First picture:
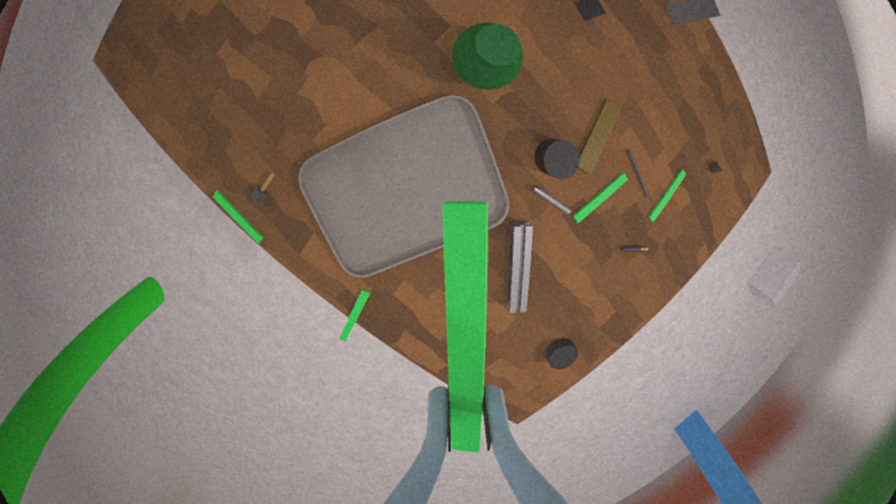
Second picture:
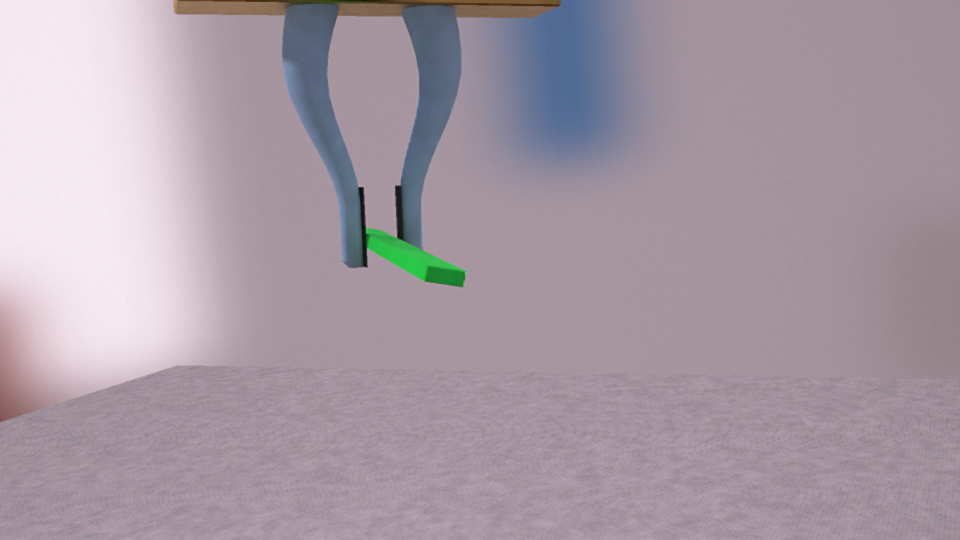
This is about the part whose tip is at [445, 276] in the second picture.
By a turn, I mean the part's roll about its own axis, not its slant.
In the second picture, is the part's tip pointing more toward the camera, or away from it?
Toward
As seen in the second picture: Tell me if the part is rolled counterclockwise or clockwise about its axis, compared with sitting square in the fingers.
Clockwise
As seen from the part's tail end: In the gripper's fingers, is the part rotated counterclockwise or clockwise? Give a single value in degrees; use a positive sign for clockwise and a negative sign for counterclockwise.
-13
